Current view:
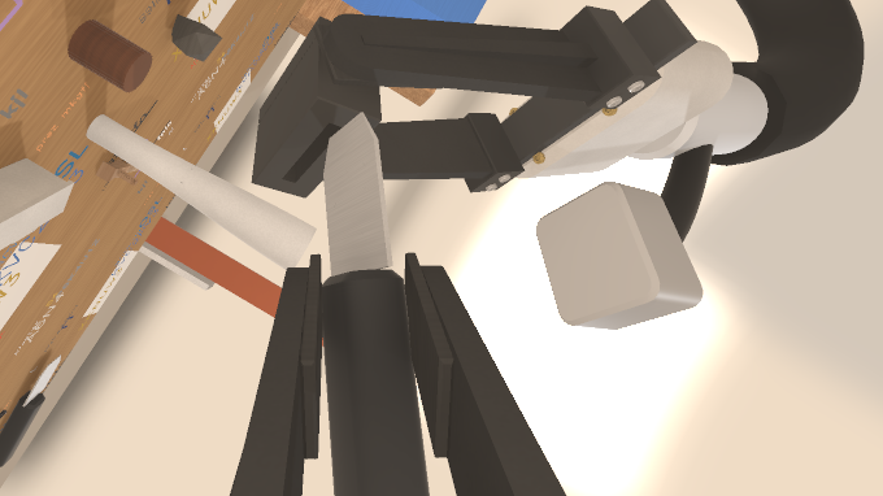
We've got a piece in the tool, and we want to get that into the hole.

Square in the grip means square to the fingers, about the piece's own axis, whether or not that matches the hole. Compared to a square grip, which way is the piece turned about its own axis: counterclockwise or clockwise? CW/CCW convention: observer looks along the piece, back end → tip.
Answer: clockwise

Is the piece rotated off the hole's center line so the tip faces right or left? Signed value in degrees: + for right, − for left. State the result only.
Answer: -5

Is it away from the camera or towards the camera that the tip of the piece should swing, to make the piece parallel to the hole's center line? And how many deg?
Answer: away, 17°

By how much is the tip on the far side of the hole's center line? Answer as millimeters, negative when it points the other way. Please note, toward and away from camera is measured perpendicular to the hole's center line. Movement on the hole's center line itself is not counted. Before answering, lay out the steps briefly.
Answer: Tip at (345,126), hole at (310,155)
Gap along the axis ≈ 2.1 mm
Pushed straight in, it lands at (345,119)
Its miss has a component of 36.2 px towards the camera
Scale that way ≈ 2.49 px/mm
Offset = 36.2 / 2.49 = 14.5 mm
So: -14.5

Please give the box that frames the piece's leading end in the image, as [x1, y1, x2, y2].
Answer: [329, 112, 363, 138]

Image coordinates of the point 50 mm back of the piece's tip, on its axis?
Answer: (366,353)

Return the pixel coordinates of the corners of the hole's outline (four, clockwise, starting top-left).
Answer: (329,122), (344,128), (295,183), (281,179)

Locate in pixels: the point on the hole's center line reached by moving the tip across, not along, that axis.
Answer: (310,161)

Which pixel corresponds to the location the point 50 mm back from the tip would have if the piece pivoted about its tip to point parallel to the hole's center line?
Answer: (348,345)
